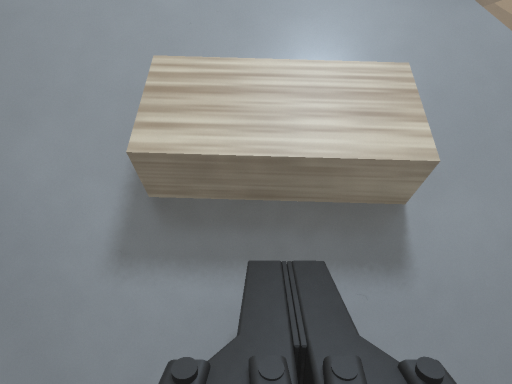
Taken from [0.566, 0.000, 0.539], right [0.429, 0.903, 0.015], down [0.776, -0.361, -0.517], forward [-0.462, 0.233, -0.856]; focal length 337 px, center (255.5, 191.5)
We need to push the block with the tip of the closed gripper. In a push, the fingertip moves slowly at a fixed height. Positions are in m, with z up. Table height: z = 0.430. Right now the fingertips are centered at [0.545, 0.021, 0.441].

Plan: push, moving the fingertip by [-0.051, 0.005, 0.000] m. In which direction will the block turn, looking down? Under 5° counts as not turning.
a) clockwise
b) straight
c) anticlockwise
a

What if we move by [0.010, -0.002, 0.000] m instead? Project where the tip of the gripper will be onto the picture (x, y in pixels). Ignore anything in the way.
[294, 324]
